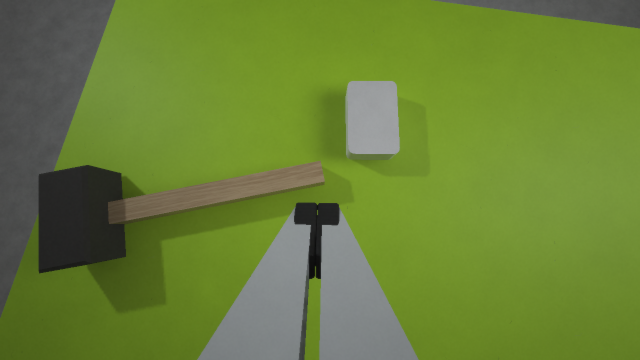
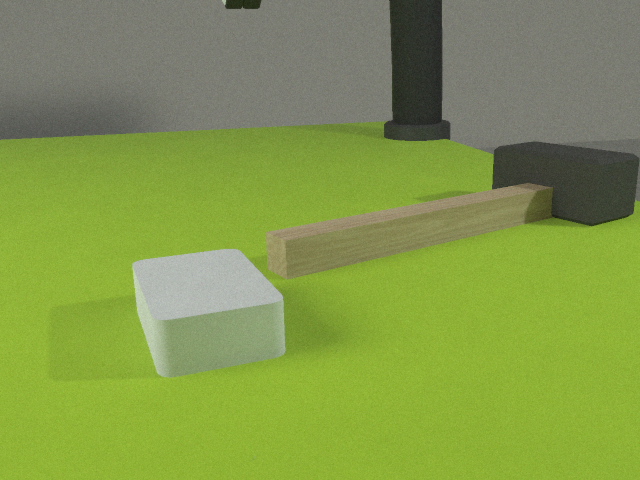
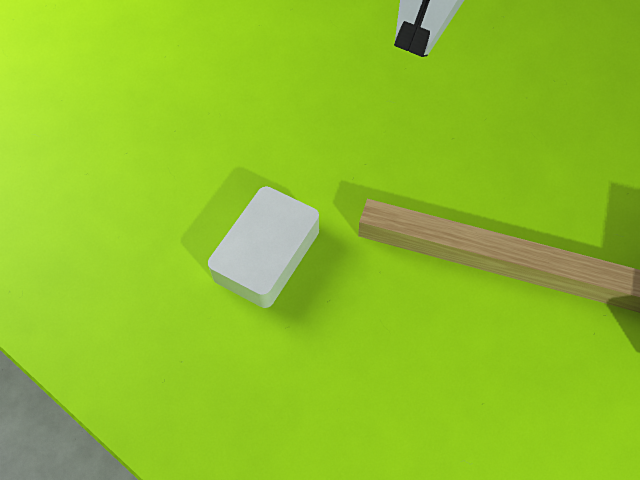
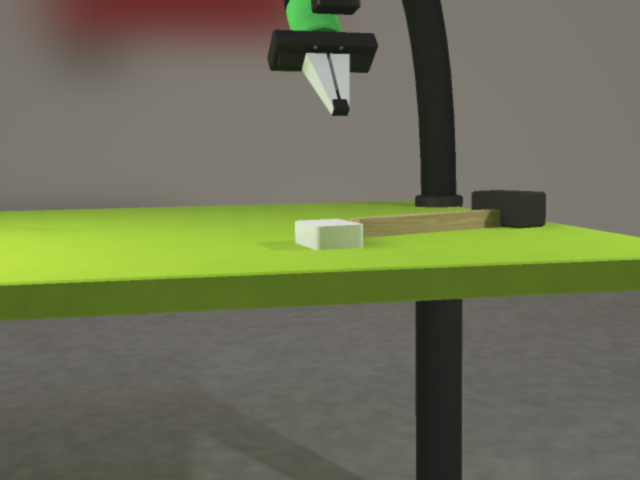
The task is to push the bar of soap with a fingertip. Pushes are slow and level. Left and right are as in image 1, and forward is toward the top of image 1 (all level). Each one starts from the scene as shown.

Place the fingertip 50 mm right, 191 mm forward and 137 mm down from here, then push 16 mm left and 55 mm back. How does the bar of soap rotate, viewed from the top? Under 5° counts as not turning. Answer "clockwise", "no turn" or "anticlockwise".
anticlockwise

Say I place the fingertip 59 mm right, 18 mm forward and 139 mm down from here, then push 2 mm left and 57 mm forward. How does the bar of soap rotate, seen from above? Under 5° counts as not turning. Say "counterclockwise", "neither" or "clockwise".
neither

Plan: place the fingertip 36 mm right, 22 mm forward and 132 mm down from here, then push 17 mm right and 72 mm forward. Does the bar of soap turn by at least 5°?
No

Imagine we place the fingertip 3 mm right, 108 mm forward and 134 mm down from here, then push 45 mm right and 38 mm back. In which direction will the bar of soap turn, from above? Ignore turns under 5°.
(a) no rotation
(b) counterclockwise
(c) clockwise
b

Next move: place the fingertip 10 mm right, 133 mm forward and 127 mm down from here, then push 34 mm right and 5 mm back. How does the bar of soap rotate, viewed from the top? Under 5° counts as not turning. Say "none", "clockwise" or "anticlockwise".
clockwise

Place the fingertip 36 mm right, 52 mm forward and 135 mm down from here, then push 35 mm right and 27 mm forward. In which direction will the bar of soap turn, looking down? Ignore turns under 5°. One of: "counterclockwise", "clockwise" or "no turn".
counterclockwise

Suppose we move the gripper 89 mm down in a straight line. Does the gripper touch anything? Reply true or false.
false

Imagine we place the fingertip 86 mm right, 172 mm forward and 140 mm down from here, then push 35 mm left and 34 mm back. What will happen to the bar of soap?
It slides, and turns counterclockwise by about 20° (seen from above).

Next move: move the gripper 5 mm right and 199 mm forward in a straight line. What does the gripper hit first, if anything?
Nothing

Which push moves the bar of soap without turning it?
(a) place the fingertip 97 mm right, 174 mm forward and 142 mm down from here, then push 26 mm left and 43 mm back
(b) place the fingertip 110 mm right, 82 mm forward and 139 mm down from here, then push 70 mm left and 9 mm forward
(a)
